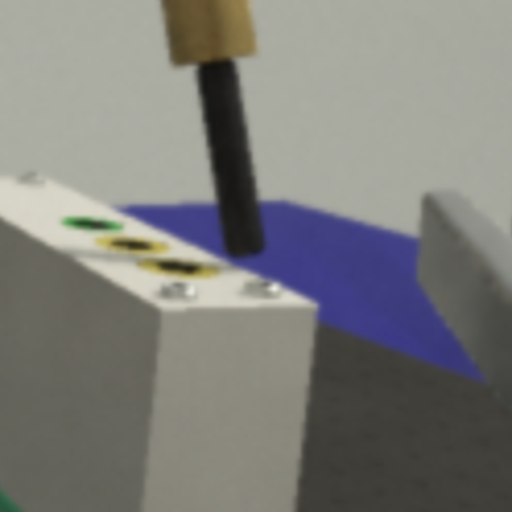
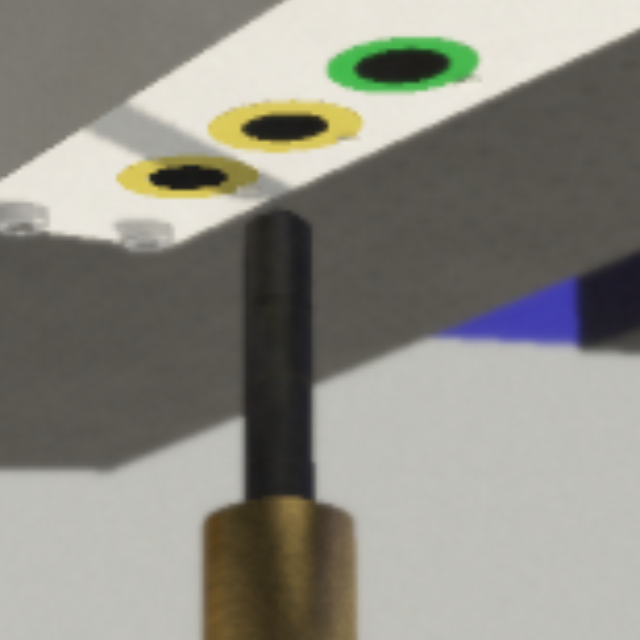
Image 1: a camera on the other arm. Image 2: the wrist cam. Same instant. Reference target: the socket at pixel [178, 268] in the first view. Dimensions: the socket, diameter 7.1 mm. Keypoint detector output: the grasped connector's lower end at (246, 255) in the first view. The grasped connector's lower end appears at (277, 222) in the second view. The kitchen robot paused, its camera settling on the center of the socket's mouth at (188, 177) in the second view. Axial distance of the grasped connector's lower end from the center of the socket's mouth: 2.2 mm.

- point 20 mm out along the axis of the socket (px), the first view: (191, 136)
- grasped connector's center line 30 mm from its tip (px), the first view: (214, 61)
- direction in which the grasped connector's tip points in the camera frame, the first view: [0.16, 0.99, -0.02]
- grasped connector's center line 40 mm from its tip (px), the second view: (279, 635)
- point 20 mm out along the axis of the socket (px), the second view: (195, 403)
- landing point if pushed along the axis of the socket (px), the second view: (276, 198)
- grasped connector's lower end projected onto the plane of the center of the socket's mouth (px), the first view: (244, 269)
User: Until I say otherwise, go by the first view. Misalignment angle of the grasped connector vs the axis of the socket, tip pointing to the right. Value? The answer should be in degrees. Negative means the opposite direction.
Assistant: 15
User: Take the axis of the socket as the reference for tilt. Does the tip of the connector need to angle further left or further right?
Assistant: Further left
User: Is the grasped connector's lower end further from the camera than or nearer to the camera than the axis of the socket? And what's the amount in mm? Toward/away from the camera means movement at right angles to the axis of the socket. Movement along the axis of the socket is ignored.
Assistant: further, 4.0 mm
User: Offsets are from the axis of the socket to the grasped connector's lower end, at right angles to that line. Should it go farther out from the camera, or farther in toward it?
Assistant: Farther in toward the camera, 4.0 mm.
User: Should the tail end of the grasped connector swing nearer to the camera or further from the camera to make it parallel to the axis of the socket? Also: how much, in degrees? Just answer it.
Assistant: nearer, 5°
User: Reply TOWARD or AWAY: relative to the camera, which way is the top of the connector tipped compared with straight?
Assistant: AWAY
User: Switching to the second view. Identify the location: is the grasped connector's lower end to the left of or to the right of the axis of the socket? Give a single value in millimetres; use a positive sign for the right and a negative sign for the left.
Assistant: 7.8
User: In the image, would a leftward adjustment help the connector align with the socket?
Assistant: Yes
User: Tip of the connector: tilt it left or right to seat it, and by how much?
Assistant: Left by 2°
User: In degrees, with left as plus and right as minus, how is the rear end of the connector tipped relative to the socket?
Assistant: +2°
